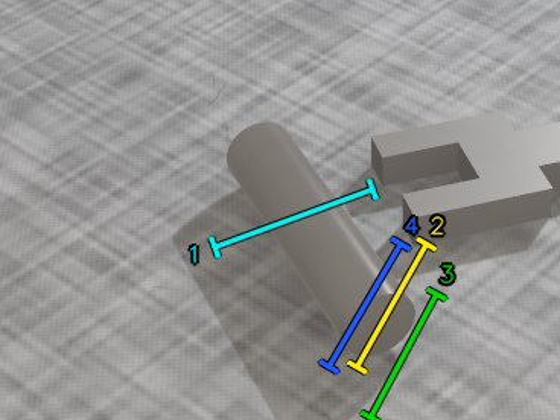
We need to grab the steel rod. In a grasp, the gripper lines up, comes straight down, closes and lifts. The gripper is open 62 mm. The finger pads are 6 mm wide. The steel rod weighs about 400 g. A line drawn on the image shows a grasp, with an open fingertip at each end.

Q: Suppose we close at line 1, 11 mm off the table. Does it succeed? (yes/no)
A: yes
